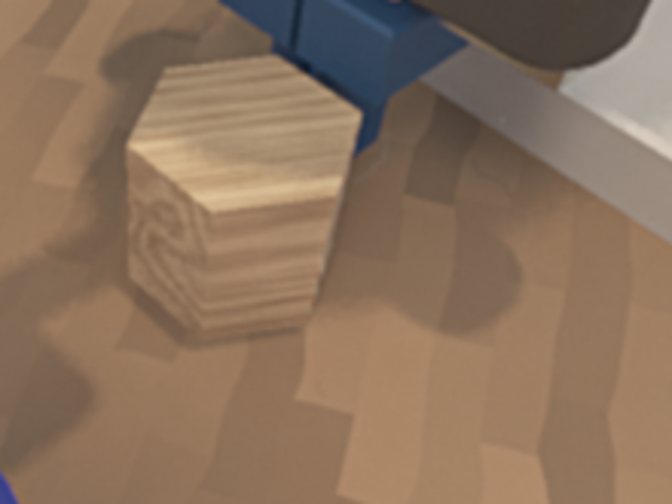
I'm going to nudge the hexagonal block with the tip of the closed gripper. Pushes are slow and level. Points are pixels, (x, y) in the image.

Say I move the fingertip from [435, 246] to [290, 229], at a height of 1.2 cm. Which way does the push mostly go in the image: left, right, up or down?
left

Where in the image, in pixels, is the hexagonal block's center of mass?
[238, 199]

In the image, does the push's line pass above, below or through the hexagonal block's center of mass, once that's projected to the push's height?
Through it

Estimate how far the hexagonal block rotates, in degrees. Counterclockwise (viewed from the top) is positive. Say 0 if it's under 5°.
0
